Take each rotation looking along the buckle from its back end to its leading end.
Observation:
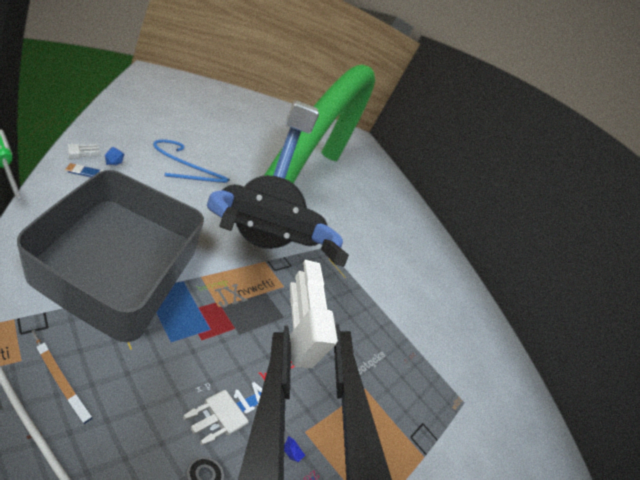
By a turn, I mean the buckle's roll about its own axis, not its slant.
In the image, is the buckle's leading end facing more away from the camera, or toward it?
away
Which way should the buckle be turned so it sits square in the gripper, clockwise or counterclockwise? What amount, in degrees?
counterclockwise, 26 degrees
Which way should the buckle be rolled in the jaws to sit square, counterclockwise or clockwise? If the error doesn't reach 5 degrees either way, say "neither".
counterclockwise
